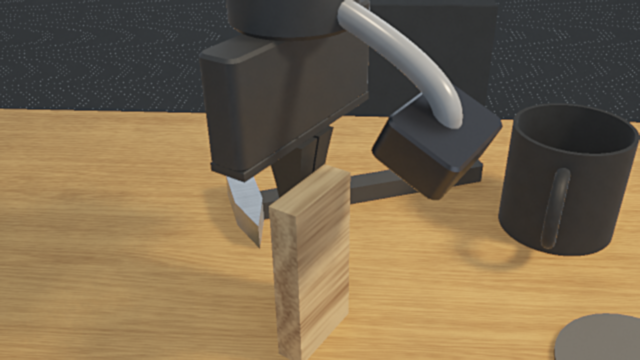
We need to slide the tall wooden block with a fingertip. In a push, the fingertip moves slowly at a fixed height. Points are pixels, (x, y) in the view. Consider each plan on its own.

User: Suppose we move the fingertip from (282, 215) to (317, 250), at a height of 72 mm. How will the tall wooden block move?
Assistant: It starts to tip over.

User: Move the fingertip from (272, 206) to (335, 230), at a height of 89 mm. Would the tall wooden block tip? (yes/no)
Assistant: yes
